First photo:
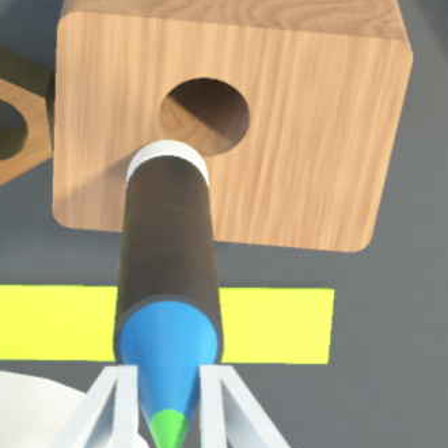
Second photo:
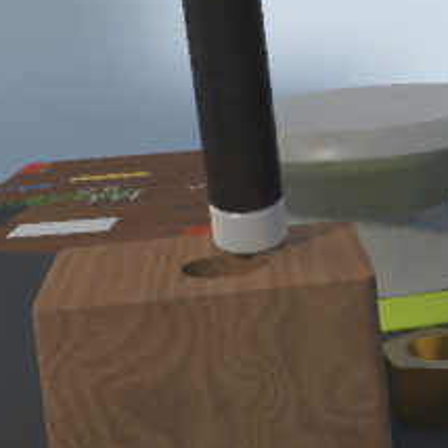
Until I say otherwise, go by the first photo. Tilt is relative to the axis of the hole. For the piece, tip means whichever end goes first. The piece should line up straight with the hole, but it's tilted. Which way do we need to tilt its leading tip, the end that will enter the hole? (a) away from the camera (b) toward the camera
b
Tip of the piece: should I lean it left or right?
Right.
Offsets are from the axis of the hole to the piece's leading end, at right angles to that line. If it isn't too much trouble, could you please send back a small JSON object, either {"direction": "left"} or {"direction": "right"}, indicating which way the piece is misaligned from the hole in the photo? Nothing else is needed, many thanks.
{"direction": "left"}
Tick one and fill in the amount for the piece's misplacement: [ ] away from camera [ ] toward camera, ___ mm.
Away from camera, 12.3 mm
